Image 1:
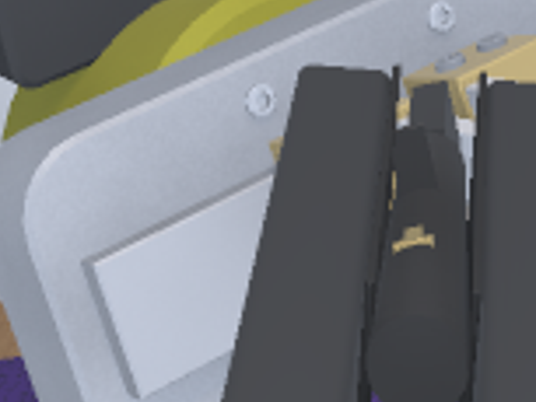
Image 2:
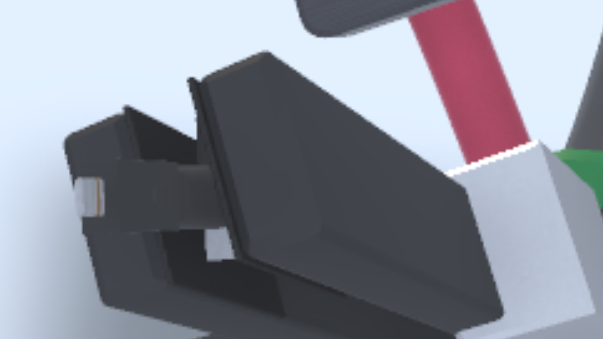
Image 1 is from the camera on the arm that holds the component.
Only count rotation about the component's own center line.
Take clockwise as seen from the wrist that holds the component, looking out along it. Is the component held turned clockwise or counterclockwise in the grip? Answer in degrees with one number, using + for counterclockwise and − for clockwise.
17
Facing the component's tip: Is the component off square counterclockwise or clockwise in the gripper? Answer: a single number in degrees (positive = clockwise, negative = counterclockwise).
17
